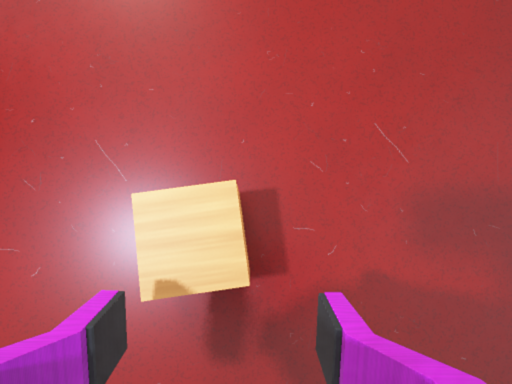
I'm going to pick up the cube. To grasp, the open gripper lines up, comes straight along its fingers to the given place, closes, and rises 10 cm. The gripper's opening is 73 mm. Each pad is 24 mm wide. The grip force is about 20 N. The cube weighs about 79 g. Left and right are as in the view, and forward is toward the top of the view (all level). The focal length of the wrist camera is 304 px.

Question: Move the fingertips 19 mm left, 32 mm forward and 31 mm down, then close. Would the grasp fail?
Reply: No
